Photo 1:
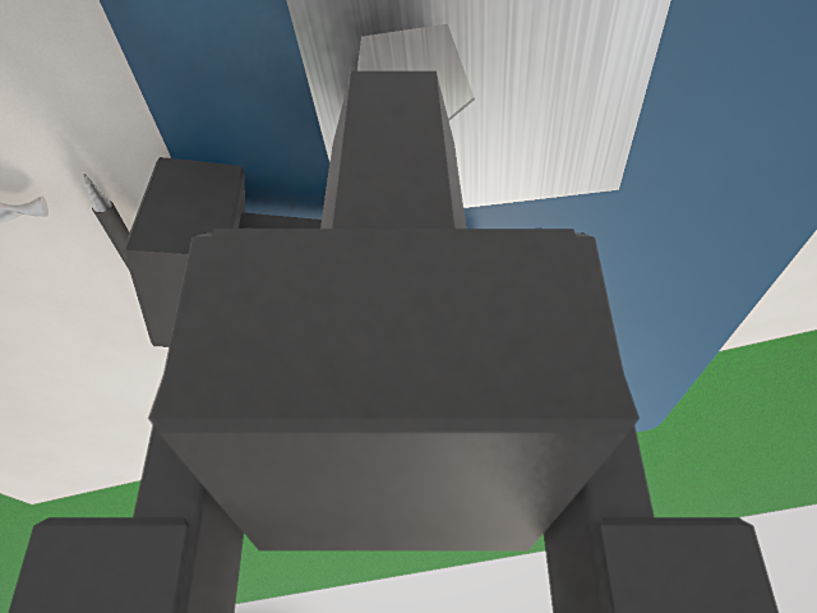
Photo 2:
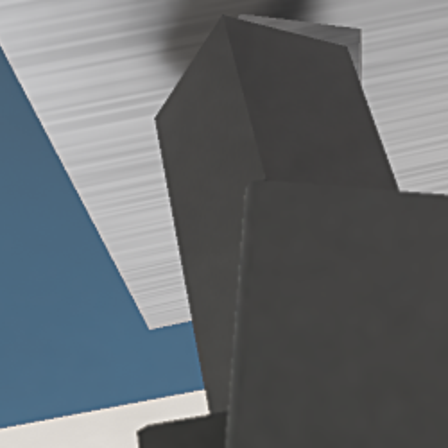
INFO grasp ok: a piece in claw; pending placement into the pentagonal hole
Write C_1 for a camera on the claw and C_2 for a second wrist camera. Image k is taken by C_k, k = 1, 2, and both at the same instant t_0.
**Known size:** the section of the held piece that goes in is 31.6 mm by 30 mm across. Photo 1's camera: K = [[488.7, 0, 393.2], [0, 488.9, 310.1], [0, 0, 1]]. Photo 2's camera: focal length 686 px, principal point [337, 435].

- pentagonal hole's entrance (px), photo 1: [410, 88]
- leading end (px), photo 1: [393, 123]
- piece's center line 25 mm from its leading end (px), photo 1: [393, 184]
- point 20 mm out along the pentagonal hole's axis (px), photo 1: [414, 131]
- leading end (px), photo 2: [258, 106]
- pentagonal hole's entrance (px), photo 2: [284, 97]
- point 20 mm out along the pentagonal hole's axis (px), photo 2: [310, 186]
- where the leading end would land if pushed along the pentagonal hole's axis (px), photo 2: [251, 77]
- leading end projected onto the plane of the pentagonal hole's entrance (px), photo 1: [393, 110]

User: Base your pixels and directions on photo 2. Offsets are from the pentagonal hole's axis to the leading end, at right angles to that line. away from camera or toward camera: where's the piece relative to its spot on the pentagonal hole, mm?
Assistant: toward camera, 6 mm

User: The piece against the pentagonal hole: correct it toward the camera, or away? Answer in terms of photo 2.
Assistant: away

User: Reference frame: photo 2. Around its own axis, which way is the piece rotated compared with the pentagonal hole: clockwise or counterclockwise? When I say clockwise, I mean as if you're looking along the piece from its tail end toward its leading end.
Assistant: clockwise

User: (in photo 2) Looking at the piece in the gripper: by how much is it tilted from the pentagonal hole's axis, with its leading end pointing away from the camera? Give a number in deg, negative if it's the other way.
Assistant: 1

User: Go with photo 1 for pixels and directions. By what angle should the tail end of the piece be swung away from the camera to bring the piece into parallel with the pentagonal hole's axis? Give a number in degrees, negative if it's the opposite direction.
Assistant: 0

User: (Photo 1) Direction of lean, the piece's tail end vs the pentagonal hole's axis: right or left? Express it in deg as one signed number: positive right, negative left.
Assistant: -1
